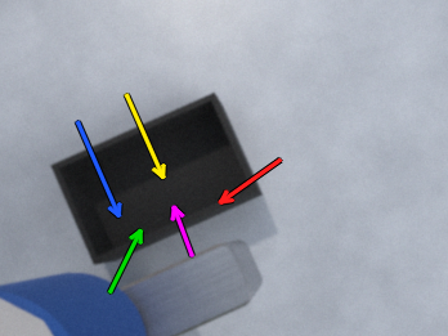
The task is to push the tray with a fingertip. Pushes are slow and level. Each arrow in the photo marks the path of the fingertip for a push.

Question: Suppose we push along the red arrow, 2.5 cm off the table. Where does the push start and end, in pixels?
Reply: From (279, 160) to (221, 201)

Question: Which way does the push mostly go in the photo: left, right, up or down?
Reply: left

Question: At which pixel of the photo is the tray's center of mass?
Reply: (164, 181)

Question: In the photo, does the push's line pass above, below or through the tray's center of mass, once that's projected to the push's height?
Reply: Below it

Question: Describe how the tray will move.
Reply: It slides, and turns clockwise by about 15° (seen from above).
